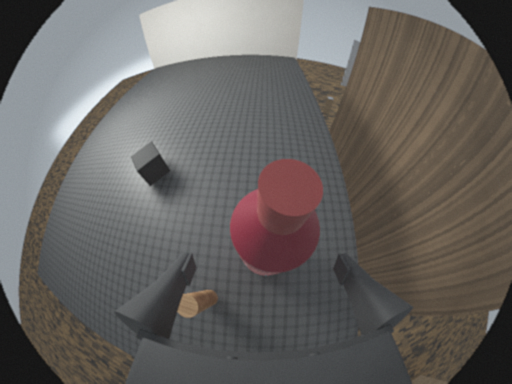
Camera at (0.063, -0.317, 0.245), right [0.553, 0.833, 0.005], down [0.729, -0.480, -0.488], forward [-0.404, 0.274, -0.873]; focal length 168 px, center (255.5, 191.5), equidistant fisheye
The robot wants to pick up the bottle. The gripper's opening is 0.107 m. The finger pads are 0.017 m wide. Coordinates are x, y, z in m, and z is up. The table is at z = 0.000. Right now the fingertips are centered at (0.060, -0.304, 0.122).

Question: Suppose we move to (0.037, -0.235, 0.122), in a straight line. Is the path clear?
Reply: No.

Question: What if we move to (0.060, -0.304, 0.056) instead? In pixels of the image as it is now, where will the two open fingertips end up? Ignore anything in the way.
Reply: (214, 267) and (310, 267)

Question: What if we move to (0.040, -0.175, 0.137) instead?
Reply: (312, 155) and (395, 164)

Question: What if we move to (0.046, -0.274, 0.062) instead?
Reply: (230, 242) and (323, 241)

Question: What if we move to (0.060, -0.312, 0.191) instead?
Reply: (126, 244) and (393, 248)
